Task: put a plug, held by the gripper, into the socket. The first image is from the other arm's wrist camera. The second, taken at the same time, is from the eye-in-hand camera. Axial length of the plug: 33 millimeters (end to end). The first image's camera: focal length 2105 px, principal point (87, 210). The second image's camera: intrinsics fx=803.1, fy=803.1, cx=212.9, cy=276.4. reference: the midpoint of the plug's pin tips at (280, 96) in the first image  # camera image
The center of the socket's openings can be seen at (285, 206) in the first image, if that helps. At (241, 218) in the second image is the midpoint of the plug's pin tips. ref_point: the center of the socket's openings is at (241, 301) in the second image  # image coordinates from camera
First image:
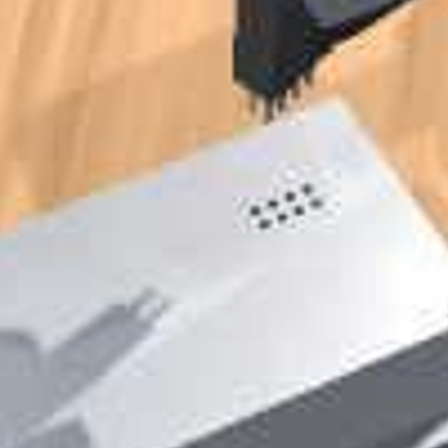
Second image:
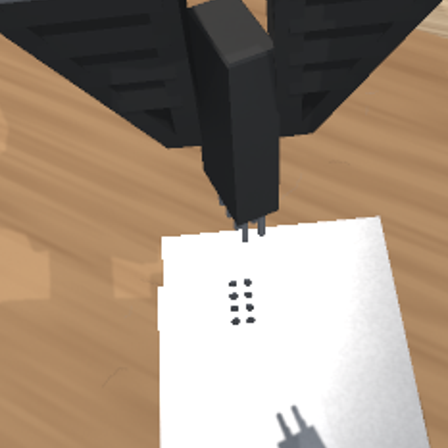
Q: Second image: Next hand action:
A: Twist the plug 21.3° clockwise, as seen from its back end. Shift the plug 1.5 mm left and 2.5 mm farther from the camera. Then slide it straight in.
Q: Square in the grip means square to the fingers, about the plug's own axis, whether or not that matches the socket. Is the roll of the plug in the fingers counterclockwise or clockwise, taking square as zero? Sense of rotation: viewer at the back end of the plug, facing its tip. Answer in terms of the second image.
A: Counterclockwise
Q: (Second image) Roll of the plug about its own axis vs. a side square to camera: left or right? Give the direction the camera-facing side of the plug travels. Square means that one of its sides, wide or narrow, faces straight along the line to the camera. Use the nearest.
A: Right
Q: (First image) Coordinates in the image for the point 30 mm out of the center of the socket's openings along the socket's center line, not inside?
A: (294, 57)
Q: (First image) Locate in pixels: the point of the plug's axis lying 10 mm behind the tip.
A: (284, 44)
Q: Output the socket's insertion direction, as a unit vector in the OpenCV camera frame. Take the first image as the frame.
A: [0.04, 0.59, 0.80]
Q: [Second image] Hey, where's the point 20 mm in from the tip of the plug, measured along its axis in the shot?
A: (236, 115)
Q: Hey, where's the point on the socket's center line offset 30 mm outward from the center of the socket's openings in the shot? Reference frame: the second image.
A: (227, 185)
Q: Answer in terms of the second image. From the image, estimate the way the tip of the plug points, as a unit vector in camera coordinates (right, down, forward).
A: [0.06, 0.57, 0.82]
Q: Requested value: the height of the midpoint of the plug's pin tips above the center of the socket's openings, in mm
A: 25.6
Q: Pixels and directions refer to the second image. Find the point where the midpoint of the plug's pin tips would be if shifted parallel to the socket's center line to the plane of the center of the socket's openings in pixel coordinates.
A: (251, 313)
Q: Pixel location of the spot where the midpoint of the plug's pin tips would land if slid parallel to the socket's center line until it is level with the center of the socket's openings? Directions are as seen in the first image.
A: (274, 222)
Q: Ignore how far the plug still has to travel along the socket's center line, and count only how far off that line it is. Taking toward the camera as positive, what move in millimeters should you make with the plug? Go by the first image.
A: -2.6 mm
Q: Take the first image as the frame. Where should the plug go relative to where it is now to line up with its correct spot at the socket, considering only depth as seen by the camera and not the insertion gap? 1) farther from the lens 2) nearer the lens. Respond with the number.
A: 1
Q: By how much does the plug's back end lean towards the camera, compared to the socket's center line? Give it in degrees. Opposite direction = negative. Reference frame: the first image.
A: 1.7
